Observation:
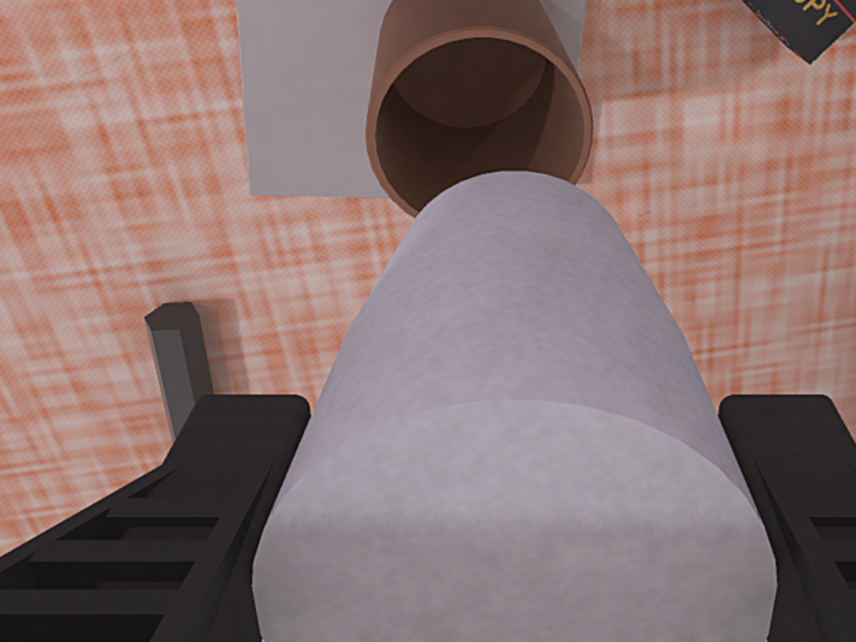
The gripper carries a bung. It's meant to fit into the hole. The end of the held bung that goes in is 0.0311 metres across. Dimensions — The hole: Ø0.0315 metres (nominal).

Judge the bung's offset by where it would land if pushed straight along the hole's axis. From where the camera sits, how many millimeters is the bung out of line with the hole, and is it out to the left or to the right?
1.2 mm, to the right
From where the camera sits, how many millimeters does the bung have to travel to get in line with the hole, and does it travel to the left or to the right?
1.2 mm, to the left
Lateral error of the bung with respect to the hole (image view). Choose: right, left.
Right
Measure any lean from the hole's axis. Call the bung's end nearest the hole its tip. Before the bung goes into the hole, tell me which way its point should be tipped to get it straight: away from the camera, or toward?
Toward
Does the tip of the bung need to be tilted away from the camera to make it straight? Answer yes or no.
no
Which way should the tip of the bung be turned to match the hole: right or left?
Left
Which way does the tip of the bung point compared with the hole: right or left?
Right
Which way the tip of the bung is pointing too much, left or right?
It points too much to the right.
